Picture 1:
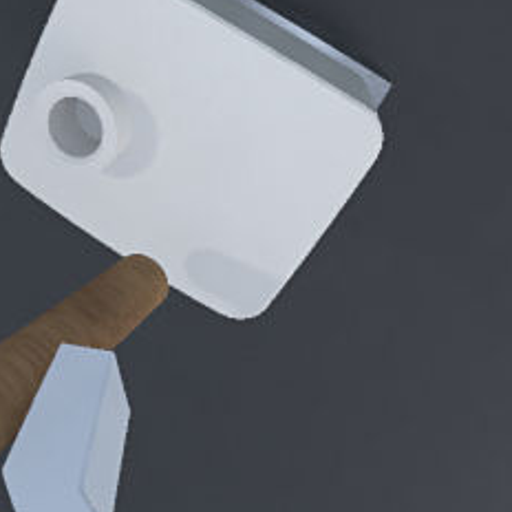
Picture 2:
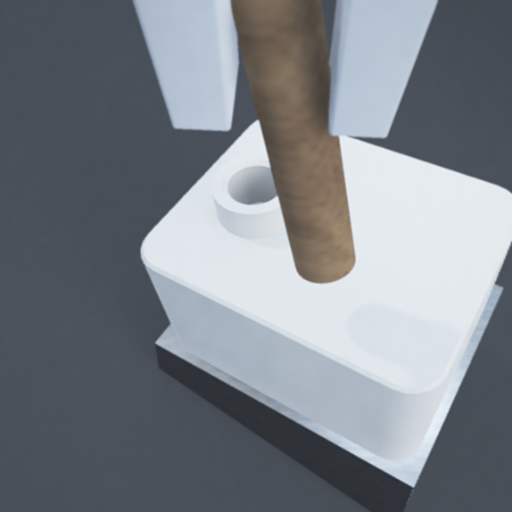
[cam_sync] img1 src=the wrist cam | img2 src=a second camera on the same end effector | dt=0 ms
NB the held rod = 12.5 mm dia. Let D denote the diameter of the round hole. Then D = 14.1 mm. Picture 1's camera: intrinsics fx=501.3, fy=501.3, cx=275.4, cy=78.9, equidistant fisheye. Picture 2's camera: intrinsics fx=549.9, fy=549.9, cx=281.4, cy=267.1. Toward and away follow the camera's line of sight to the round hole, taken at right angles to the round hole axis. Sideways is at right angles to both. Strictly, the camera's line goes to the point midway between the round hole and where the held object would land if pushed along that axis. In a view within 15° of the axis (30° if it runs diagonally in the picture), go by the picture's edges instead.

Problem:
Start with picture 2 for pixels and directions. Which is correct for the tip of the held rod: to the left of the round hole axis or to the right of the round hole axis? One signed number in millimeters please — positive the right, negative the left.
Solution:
+14.0
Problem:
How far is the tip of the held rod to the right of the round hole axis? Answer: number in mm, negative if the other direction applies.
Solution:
+14.0
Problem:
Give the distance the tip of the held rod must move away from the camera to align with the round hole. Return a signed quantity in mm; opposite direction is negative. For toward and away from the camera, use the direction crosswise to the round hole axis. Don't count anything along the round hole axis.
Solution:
+32.7
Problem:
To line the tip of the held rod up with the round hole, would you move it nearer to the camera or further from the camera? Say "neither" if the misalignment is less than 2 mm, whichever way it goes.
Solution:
further
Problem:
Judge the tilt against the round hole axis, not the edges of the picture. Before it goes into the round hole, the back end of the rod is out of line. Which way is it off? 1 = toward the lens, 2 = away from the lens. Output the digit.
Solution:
2
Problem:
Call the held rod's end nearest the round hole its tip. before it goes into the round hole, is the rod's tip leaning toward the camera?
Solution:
yes
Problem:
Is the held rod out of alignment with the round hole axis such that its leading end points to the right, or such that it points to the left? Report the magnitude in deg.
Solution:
6 degrees right
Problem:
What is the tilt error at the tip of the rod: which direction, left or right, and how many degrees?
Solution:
Right, 6°
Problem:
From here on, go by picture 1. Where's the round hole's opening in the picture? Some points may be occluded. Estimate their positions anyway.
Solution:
(72, 129)
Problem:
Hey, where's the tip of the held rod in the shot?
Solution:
(142, 280)
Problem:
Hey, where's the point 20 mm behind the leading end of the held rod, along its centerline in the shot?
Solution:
(93, 320)
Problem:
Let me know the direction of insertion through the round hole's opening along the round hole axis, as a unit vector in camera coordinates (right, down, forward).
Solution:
[0.11, -0.18, 0.98]
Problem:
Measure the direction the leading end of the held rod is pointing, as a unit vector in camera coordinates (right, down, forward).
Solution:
[0.23, -0.04, 0.97]
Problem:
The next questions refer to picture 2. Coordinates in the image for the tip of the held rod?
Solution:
(325, 261)
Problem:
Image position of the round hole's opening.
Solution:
(254, 181)
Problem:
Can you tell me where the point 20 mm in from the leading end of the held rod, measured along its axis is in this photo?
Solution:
(310, 182)
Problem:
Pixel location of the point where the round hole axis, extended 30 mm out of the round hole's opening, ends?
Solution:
(238, 76)
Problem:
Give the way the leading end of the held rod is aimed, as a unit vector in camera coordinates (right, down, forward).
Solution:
[0.19, 0.70, 0.69]
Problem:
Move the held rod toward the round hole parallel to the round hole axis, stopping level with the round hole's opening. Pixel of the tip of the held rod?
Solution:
(325, 281)
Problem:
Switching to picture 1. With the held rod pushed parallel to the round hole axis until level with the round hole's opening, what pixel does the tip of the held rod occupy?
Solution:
(153, 263)
